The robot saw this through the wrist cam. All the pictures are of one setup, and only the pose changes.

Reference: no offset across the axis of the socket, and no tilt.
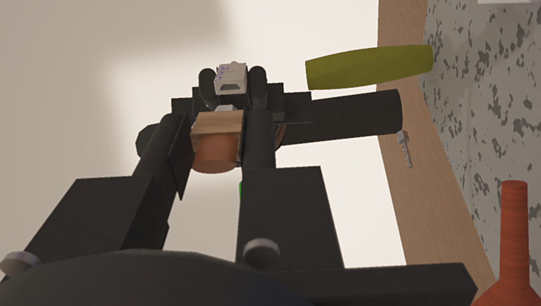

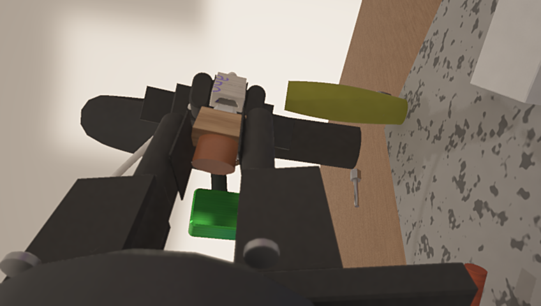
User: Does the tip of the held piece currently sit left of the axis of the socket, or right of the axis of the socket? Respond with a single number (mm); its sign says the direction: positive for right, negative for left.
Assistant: 0
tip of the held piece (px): (225, 107)

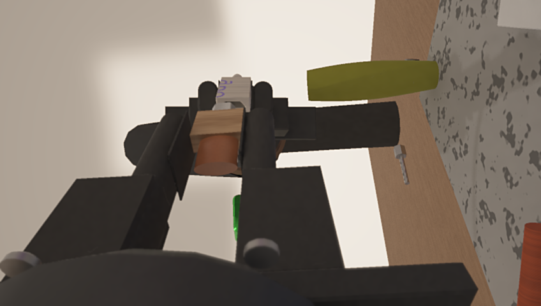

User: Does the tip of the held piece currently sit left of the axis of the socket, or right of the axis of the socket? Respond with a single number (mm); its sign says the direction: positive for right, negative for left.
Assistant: -4
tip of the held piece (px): (223, 105)

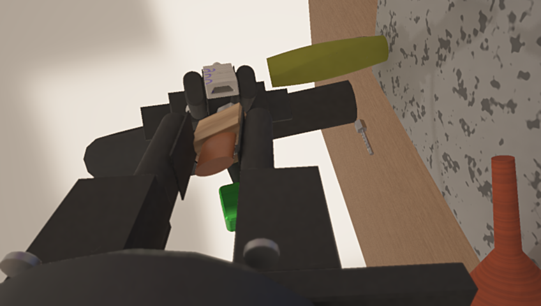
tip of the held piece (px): (225, 107)

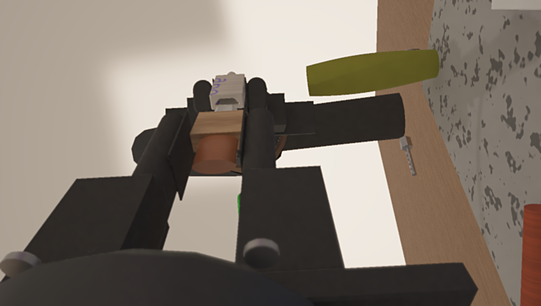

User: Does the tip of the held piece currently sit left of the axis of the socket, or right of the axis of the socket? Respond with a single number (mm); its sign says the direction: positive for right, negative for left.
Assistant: 0
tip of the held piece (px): (225, 107)

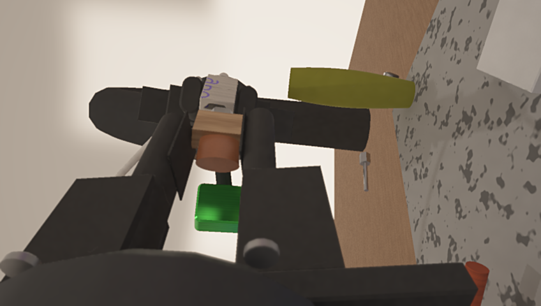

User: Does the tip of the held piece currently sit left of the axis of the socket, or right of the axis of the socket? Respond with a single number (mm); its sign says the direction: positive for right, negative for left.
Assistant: 3
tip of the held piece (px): (222, 110)

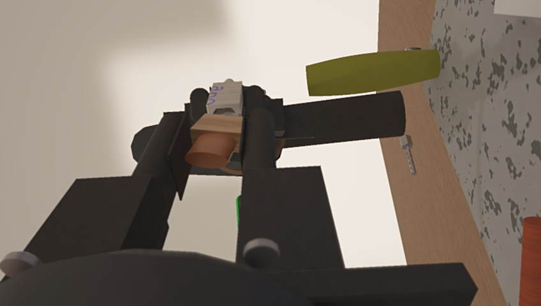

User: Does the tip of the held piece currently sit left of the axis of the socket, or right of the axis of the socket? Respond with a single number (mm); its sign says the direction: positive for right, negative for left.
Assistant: 4
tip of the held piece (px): (232, 115)

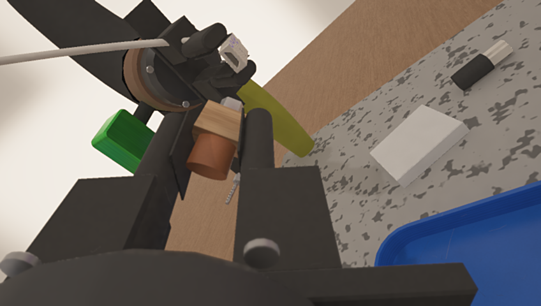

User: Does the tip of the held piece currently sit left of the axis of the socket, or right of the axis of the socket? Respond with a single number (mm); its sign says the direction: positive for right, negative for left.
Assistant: 4
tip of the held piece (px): (233, 101)
